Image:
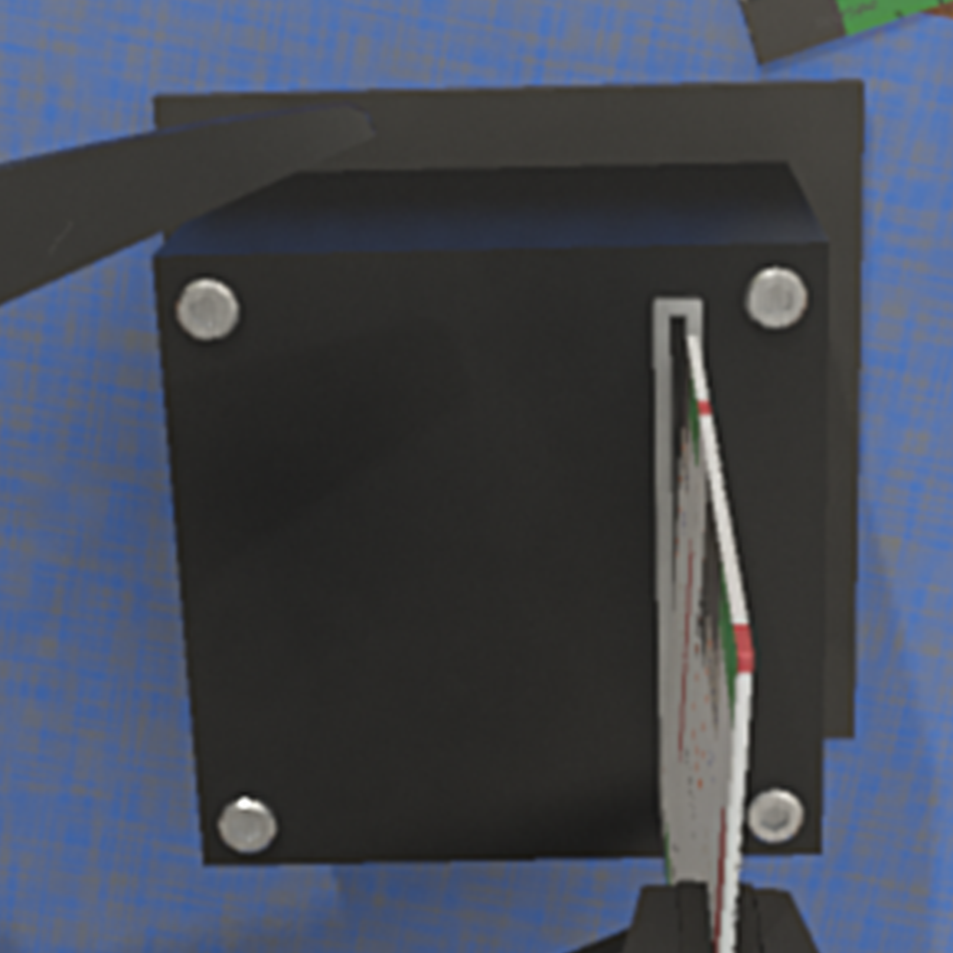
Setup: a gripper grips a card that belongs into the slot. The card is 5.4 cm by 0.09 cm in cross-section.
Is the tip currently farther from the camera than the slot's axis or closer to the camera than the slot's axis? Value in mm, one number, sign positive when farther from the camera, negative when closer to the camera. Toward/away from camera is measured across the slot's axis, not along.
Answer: +1.2

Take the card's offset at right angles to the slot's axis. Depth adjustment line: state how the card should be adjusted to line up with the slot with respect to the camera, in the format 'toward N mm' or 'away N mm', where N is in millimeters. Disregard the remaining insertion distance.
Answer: toward 1.2 mm

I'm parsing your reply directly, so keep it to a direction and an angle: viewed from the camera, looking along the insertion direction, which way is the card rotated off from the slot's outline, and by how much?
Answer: clockwise 3°

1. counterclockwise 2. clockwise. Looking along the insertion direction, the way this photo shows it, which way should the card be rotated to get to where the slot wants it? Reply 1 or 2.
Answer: 1

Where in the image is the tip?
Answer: [678, 588]

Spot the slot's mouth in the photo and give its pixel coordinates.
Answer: [680, 569]

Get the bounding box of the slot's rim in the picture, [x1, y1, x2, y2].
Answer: [669, 320, 691, 801]

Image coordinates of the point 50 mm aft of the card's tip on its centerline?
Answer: [698, 796]

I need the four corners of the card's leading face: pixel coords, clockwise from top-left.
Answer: [686, 349], [695, 349], [670, 811], [662, 811]

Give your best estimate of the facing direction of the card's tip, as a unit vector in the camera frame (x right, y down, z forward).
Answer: [0.00, -0.30, 0.95]

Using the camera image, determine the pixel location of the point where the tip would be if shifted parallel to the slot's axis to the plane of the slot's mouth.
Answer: [677, 580]
